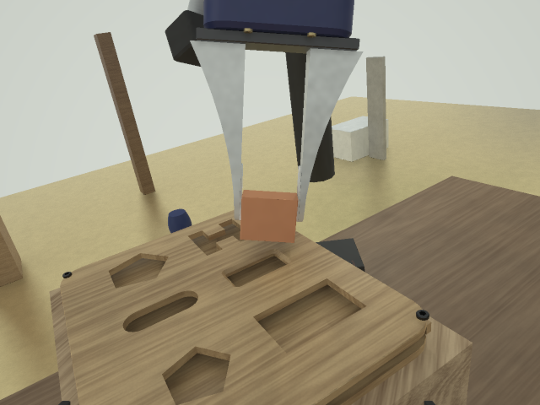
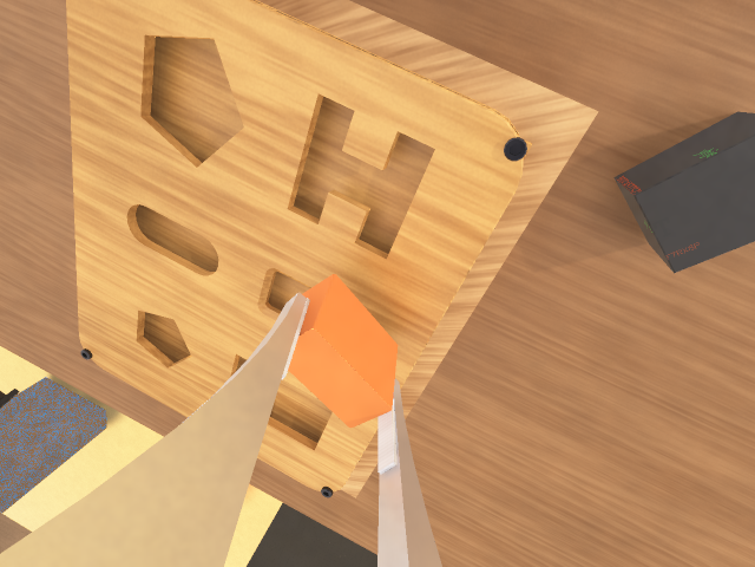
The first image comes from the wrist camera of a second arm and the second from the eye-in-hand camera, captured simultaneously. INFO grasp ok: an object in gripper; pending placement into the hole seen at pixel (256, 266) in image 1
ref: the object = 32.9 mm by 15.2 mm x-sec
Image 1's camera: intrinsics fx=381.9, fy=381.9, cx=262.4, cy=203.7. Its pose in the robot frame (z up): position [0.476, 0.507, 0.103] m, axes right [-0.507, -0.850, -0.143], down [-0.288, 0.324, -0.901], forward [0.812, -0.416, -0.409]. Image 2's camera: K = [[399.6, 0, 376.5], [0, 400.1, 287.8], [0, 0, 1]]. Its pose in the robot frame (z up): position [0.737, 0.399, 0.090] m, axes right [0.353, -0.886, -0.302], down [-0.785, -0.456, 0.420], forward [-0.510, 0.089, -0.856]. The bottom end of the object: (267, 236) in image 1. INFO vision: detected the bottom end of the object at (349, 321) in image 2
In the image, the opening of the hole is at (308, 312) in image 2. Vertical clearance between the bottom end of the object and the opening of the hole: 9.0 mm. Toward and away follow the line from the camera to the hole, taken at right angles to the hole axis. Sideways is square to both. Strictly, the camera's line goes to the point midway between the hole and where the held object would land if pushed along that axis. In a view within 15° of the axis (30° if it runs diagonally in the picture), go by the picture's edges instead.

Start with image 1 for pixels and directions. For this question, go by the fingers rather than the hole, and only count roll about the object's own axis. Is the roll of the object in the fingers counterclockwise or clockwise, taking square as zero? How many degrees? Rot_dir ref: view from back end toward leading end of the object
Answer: 6° clockwise
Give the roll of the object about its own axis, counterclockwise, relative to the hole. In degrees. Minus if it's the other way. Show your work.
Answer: Across its leading end, its midline runs from (240, 234) to (293, 237)
Matched to the hole, that would run from (243, 240) to (289, 232)
So it's rolled about 32° clockwise
So: -32
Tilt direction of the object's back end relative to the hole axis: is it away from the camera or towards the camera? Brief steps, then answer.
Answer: If it were straight, the object would be seen about 61° from end-on
It's seen about 67° from end-on
Its back end leans 67 - 61 = 6° away from the camera, so its leading end points towards the camera
So: away
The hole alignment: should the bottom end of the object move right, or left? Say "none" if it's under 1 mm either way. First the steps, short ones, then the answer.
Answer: Leading end at (267, 236), hole at (256, 266)
Gap along the axis ≈ 9.0 mm
Pushed straight in, it lands at (269, 248)
Its miss has a component of 15.6 px right
Scale that way ≈ 1.65 px/mm
Offset = 15.6 / 1.65 = 9.5 mm
So: left
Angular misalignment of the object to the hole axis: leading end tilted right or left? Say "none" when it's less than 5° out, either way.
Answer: left
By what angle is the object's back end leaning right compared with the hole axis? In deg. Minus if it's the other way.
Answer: 12
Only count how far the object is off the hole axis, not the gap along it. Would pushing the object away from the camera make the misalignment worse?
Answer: Yes
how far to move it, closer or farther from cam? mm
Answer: closer, 17.7 mm
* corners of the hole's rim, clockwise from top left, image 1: (224, 272), (273, 250), (289, 261), (237, 285)
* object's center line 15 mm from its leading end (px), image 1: (268, 213)
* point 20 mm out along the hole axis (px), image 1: (251, 237)
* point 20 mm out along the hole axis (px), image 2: (279, 343)
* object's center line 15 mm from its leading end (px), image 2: (341, 352)
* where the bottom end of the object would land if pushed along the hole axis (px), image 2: (359, 308)
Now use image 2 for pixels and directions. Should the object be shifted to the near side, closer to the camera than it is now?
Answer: No
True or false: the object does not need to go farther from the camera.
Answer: False
